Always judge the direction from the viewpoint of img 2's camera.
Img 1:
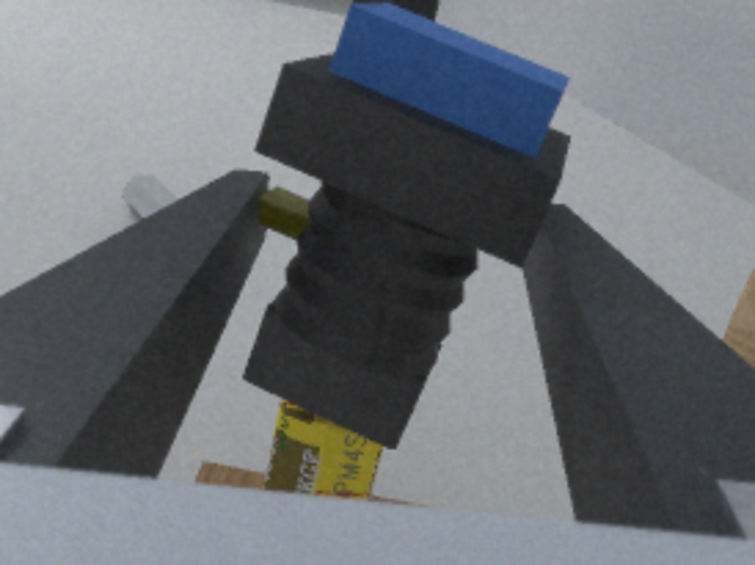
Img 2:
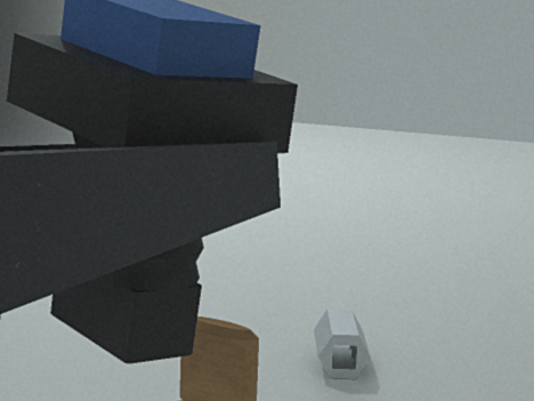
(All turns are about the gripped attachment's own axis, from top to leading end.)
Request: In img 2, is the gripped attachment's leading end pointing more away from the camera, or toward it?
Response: away
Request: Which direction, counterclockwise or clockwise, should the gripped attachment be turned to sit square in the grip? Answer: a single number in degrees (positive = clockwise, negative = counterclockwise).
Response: -12
